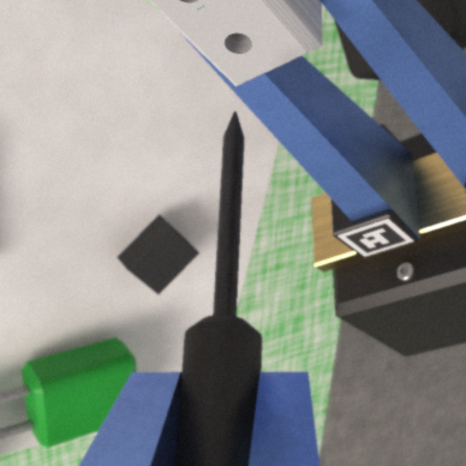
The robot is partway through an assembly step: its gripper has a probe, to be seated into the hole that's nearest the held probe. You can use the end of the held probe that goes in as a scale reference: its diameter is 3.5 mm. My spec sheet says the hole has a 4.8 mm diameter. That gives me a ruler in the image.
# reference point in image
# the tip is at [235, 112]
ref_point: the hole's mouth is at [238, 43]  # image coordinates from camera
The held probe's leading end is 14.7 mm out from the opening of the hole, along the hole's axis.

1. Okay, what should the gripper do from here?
It's lined up and straight, so push it straight in.

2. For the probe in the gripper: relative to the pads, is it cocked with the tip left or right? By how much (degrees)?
0°
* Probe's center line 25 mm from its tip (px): [228, 243]
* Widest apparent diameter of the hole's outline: 28 px
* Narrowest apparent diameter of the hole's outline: 20 px
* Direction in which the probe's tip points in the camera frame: [0.00, -0.92, 0.39]
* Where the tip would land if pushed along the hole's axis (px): [238, 43]
